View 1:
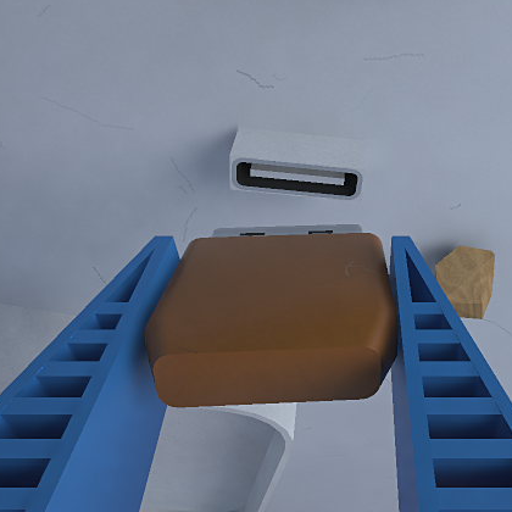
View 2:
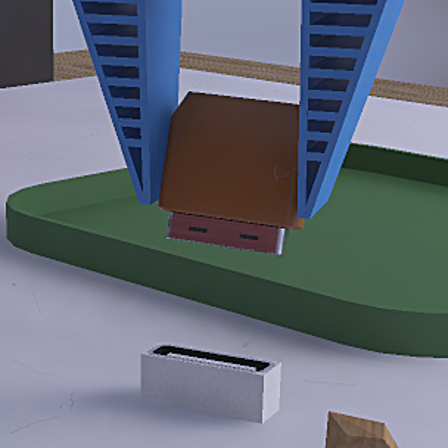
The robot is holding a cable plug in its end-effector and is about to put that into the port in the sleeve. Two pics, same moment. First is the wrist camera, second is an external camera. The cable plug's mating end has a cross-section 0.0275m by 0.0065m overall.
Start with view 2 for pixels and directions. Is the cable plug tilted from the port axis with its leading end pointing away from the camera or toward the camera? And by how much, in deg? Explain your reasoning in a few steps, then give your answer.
If it were straight, the cable plug would be seen about 76° from end-on
It's seen about 91° from end-on
Its back end leans 91 - 76 = 15° away from the camera, so its leading end points toward the camera
=> toward, 15°
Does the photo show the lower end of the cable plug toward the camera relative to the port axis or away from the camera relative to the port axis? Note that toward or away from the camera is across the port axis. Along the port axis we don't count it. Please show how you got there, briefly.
View 2: leading end at (225, 247), port at (210, 358)
View 1: leading end at (288, 241), port at (297, 179)
Let g be the gap along the axis, d the offset away from view 2's camera, and s the offset to the right in view 2
s ≈ 2.6 mm
In view 2 it looks 25.5 mm out along the axis: 0.95 g + 0.32 d = 25.5
In view 1 it looks 11.5 mm out along the axis: 0.63 g - 0.69 d - 0.34 s = 11.5
Solving: g = 25.2 mm, d = 5.0 mm
=> away
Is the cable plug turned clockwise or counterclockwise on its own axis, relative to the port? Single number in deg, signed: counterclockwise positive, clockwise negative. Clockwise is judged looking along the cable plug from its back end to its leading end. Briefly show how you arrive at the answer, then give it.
Across its leading end, its midline runs from (168, 238) to (283, 255)
Matched to the port, that would run from (171, 239) to (280, 255)
So it's rolled about 7° counterclockwise
=> +7
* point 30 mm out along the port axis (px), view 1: (282, 281)
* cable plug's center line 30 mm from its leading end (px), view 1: (271, 357)
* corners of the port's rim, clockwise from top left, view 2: (149, 353), (163, 344), (272, 363), (260, 372)
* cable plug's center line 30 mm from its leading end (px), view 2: (245, 115)
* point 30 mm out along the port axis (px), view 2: (214, 231)
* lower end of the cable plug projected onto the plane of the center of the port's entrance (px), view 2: (221, 351)
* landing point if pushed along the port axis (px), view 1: (300, 160)
